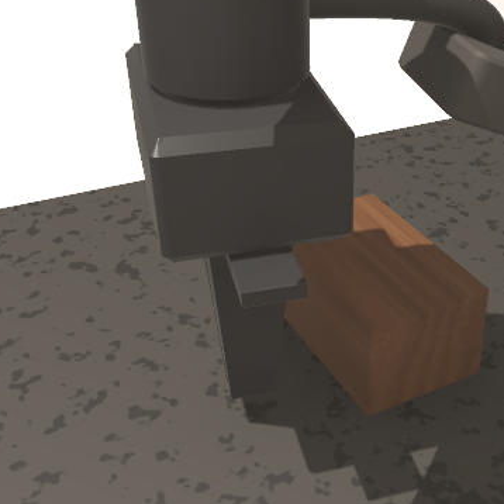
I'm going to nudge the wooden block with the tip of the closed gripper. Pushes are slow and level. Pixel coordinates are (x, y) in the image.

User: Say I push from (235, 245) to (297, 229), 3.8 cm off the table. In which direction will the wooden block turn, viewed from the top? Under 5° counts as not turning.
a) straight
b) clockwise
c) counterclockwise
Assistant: b
